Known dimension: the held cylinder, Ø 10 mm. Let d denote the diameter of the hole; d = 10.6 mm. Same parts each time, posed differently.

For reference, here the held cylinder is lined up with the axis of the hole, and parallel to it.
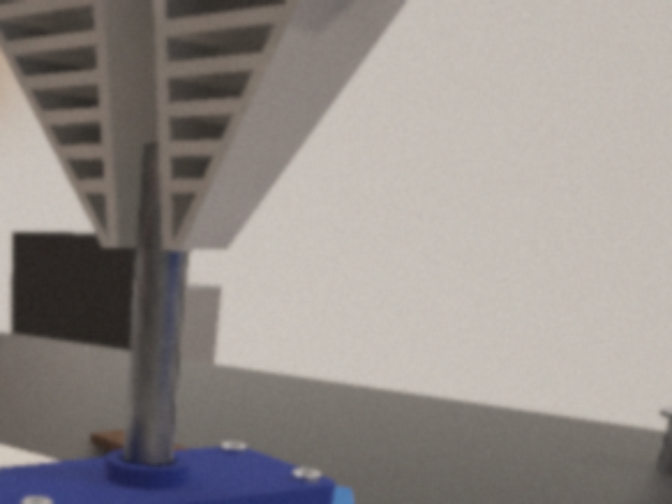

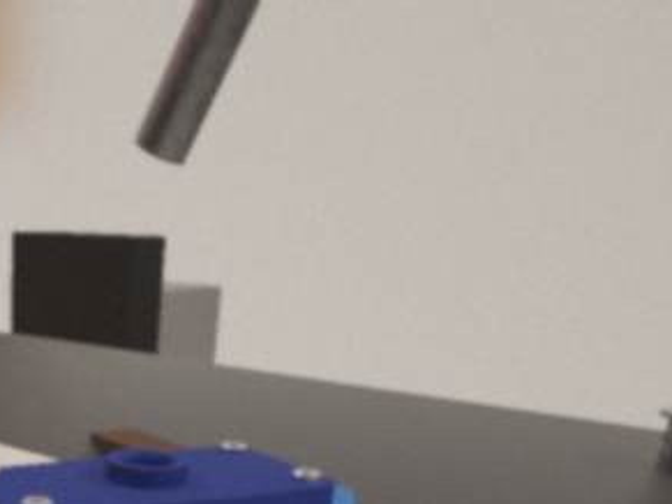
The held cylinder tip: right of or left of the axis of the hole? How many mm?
2.0 mm left

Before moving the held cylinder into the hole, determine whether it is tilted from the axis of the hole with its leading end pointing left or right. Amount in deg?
22° left

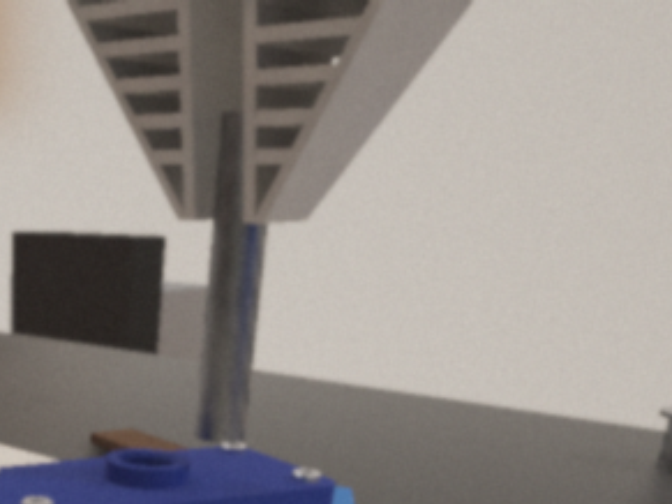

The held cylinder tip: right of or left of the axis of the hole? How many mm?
13.8 mm right

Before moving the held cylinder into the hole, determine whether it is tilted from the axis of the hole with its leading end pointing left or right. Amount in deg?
0°

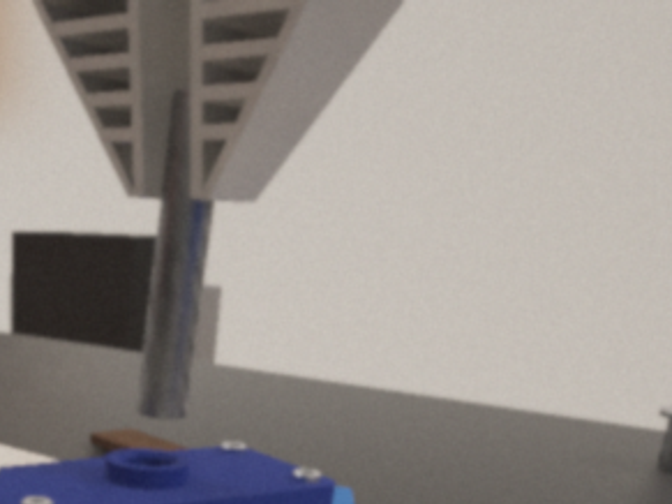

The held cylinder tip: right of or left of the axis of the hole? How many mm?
1.9 mm right

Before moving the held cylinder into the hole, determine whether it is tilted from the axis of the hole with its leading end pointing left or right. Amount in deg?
3° left

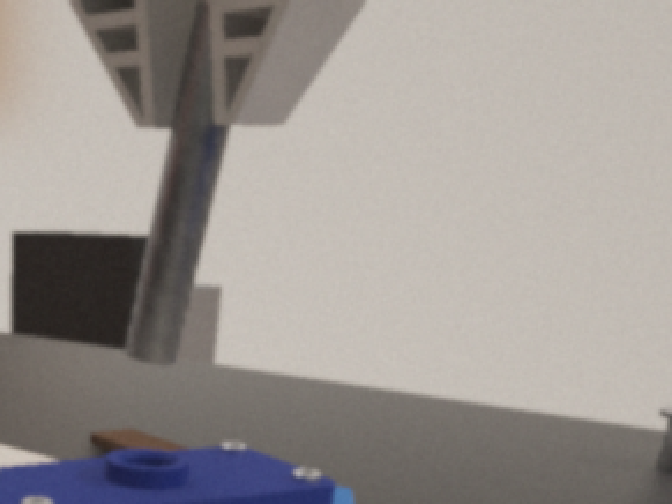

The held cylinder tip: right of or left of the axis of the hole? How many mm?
1.0 mm left

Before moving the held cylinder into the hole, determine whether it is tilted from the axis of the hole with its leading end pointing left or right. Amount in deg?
8° left

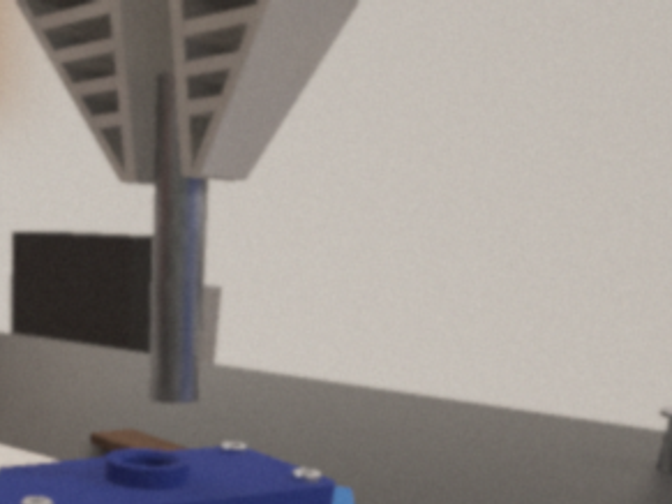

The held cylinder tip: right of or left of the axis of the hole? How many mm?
4.3 mm right

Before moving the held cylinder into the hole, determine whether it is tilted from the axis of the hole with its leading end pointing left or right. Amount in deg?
3° right

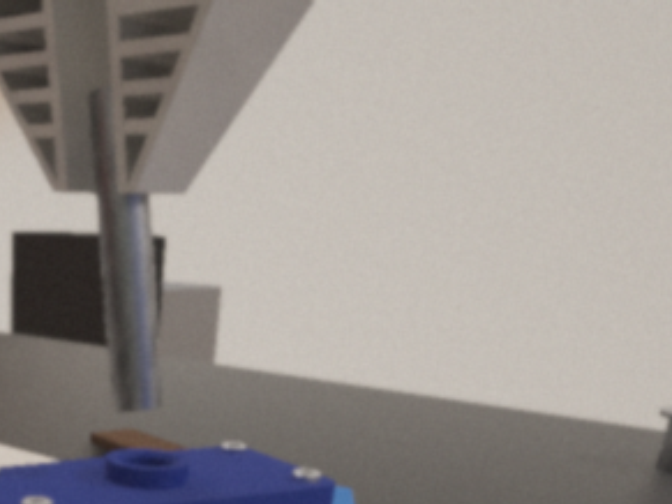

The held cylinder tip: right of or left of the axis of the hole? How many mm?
2.7 mm left

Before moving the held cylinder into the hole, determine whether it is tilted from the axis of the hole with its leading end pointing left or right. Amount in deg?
8° right

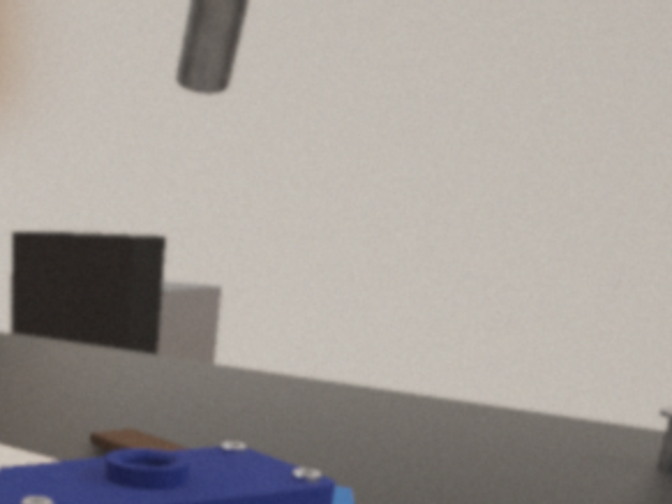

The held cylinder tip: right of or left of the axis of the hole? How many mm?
4.7 mm right

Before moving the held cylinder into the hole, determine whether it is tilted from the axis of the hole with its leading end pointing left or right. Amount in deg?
7° left
